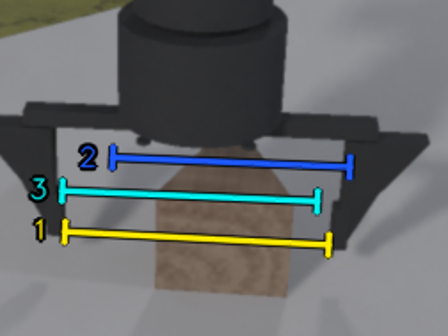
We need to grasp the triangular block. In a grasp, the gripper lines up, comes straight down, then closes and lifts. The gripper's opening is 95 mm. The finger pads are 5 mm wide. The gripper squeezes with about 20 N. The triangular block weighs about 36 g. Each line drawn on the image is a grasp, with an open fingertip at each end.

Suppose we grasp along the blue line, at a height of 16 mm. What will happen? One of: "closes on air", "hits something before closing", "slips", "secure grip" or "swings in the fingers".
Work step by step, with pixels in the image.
Open fingertips: (112, 157) and (349, 167)
Way in: clear.
Between the pads: nothing. They close 5 mm to the side of it.
Answer: closes on air
